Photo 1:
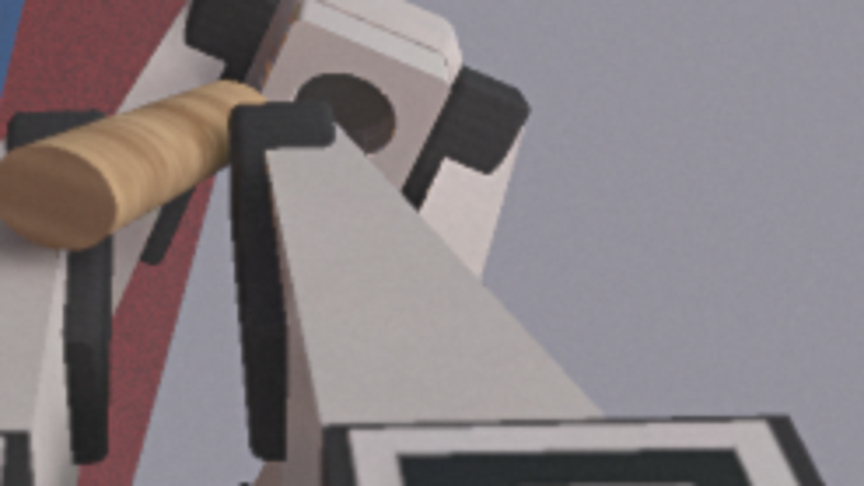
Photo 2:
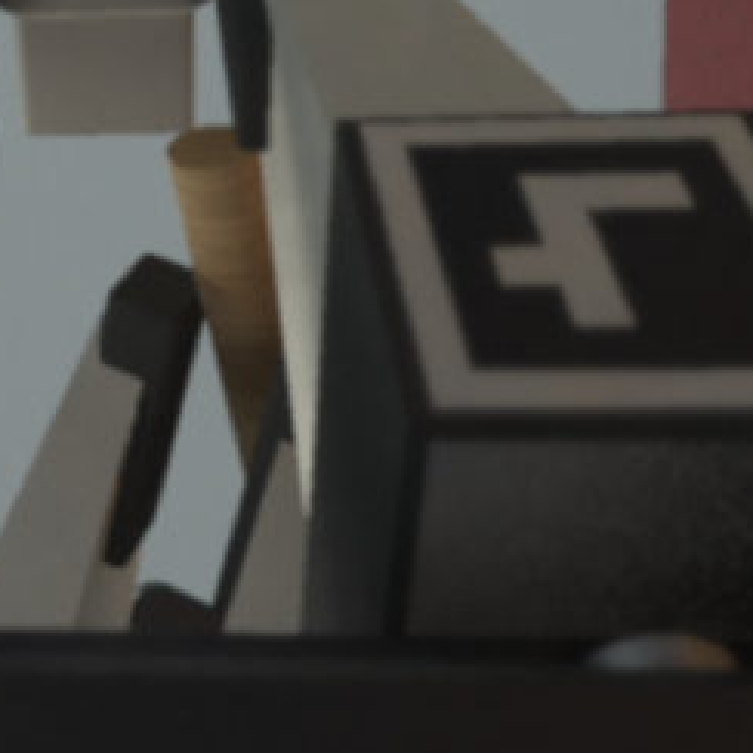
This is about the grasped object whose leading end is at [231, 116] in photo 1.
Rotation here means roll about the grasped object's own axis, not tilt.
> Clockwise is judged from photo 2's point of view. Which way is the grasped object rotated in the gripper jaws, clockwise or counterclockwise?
counterclockwise
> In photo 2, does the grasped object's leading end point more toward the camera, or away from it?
toward
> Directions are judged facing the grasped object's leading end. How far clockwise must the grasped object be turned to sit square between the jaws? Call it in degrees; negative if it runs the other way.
20
